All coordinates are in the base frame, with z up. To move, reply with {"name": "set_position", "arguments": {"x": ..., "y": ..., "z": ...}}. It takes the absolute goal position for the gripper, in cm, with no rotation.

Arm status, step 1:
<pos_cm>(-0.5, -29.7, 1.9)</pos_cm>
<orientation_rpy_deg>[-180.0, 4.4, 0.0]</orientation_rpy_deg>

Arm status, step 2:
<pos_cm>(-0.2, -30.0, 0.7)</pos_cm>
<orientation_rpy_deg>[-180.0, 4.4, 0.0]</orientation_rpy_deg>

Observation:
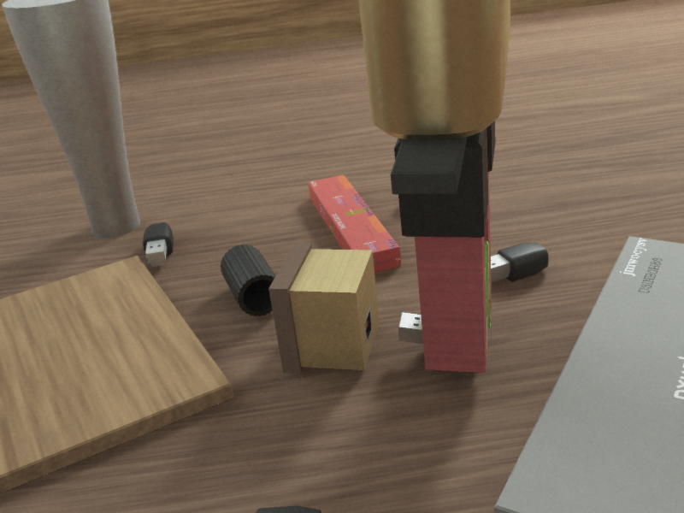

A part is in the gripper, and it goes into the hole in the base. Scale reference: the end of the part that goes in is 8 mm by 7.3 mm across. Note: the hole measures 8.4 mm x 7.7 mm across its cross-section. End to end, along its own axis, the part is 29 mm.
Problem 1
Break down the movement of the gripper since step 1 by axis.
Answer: (0.3, -0.3, -1.2)
